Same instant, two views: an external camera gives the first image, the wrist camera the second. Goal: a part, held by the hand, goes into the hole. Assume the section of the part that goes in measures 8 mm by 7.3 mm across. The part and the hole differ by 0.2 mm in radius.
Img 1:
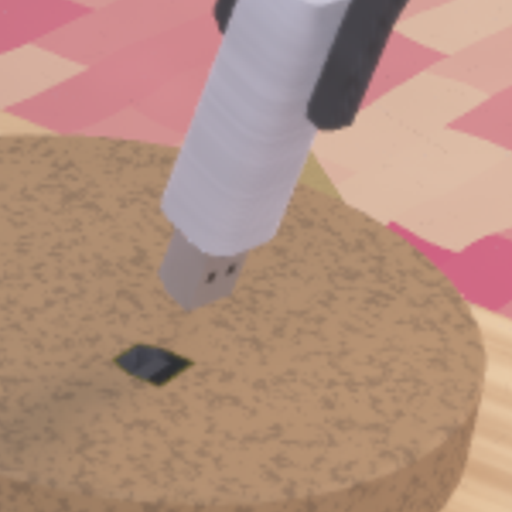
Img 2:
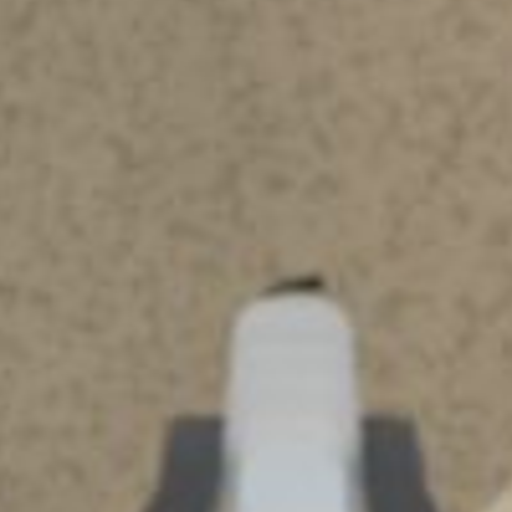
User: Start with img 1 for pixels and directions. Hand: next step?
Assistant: Tilt the part's tail end 9° left and 13° away from the camera, pivoting on its tip. Twist it 15° counterclockwise, as seen from its tail end. Shift the part 0.0035 m left. Then push it straight in.
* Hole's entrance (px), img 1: [151, 363]
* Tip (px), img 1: [191, 286]
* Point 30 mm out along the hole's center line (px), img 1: [183, 161]
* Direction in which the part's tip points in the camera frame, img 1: [-0.26, 0.68, 0.69]
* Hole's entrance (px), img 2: [298, 315]
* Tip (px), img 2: [292, 324]
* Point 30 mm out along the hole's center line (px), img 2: [224, 380]
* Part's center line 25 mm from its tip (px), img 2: [292, 397]
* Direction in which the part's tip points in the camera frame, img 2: [0.01, -0.34, 0.94]
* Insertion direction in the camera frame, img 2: [0.28, -0.27, 0.92]
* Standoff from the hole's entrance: 0.0125 m
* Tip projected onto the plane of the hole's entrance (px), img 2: [320, 299]
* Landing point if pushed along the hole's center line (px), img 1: [177, 368]

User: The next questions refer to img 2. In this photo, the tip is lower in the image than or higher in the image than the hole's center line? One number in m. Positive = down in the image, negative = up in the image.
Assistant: -0.0022

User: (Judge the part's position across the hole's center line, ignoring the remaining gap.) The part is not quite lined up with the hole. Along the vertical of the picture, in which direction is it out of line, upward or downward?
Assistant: Upward

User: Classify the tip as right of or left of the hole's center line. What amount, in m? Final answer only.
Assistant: 0.0028 m right

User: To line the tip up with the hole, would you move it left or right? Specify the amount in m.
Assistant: 0.0028 m left
